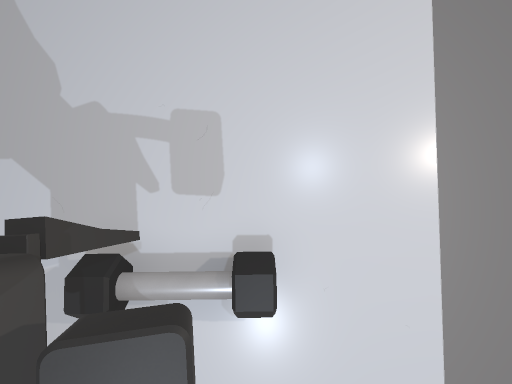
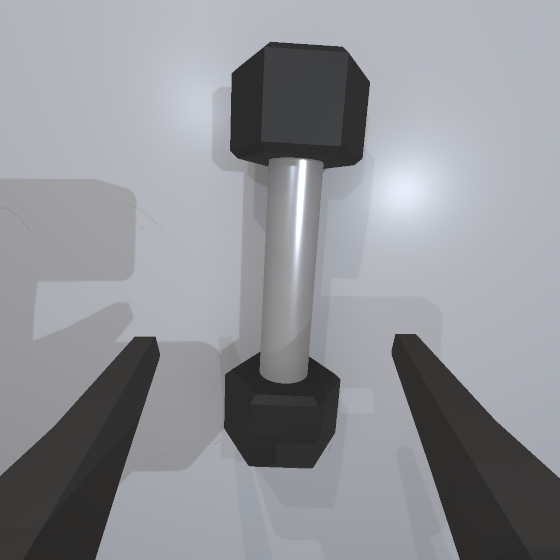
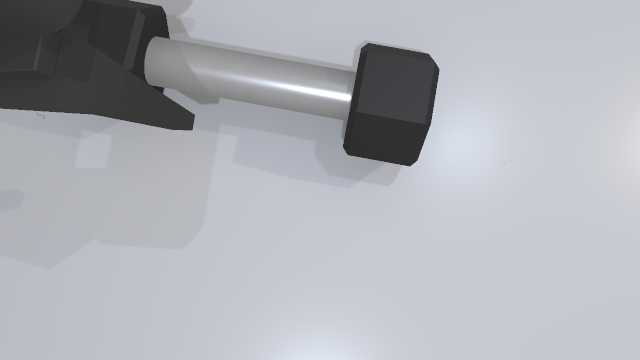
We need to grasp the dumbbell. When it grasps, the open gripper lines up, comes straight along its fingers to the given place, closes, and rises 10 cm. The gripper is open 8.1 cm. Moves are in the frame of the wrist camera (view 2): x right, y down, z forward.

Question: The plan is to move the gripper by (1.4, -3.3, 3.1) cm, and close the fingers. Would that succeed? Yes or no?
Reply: No

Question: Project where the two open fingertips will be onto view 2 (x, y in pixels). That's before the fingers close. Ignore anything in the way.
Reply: (217, 255) and (402, 254)

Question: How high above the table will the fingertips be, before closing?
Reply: 3.5 cm
